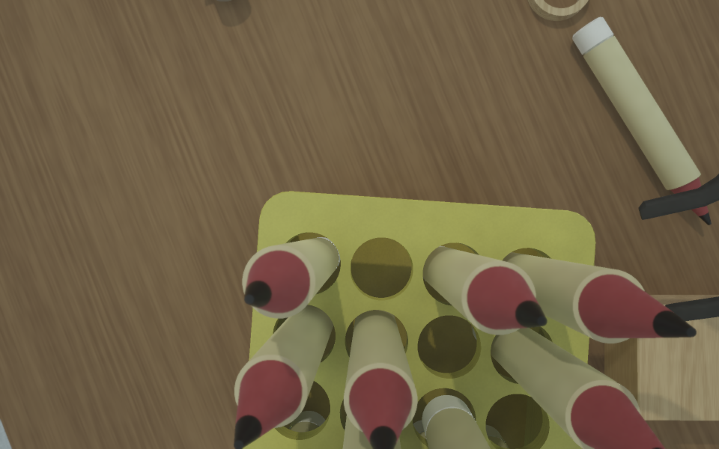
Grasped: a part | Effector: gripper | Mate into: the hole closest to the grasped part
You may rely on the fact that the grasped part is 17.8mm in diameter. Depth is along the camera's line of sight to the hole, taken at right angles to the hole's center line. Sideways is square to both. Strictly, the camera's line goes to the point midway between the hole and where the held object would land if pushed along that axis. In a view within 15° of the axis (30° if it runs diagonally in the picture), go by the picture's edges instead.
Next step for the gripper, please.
It's lined up and straight, so slide it straight in.
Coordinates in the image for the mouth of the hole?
[444, 419]
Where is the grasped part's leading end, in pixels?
[446, 418]
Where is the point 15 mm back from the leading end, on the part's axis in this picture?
[453, 437]
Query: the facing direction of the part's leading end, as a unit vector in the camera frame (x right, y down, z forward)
[0.02, 0.00, 1.00]
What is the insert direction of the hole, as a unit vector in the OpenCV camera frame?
[0.02, 0.01, 1.00]
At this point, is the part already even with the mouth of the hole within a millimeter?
yes
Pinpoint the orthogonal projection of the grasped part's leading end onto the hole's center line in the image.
[444, 420]
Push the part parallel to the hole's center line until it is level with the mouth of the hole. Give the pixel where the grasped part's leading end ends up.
[446, 418]
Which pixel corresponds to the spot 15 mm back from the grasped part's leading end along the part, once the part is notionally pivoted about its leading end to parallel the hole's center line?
[453, 437]
